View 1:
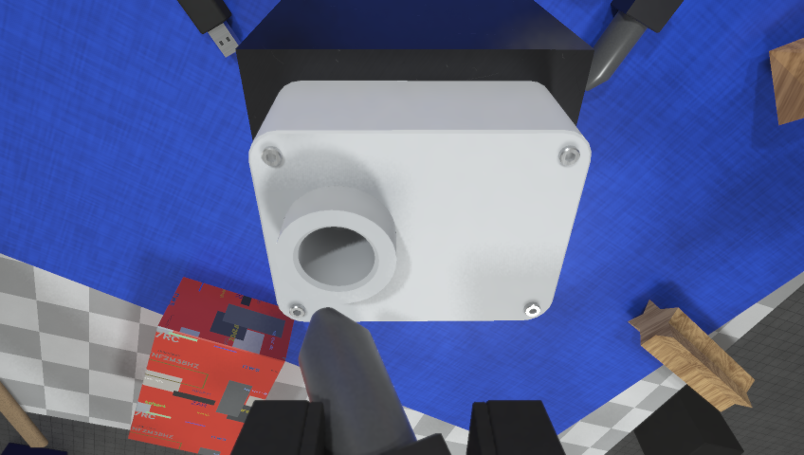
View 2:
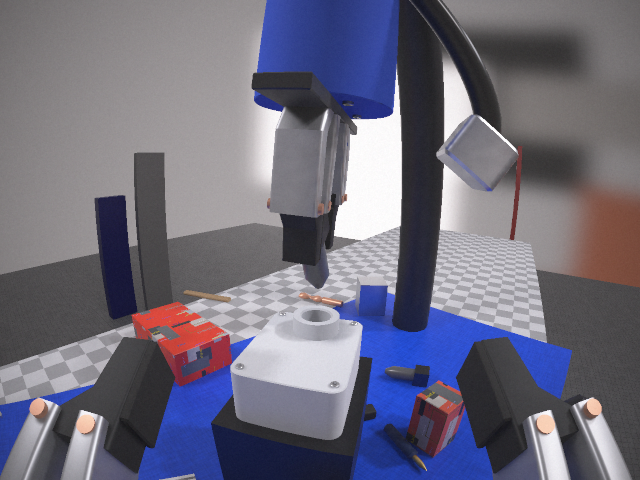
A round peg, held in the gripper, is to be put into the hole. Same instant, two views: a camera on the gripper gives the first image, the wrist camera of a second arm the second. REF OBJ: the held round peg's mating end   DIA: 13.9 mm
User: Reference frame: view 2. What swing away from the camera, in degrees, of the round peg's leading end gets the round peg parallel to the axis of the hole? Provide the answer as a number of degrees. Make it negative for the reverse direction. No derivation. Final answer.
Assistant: -20
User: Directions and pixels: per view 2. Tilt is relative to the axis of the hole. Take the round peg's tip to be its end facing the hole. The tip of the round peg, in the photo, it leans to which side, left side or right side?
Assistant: right
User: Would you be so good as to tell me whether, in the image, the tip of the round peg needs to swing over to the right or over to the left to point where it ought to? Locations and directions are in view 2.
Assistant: It needs to swing 9° over to the left.
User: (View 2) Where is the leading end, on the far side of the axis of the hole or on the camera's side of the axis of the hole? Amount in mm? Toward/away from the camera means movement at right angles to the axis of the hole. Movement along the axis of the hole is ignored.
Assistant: 1 mm to the far side
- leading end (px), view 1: [324, 316]
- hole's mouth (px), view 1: [336, 260]
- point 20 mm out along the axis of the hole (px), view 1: [326, 327]
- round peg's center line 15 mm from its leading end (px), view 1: [347, 380]
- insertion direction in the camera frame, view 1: [-0.01, -0.59, 0.81]
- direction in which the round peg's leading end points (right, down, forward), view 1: [-0.37, -0.61, 0.70]
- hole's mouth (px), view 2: [316, 314]
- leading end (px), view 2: [318, 285]
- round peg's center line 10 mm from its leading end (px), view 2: [316, 272]
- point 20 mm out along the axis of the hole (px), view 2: [317, 282]
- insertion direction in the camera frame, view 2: [-0.03, 0.98, 0.21]
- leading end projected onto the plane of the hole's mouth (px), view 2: [317, 314]
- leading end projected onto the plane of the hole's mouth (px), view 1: [332, 257]
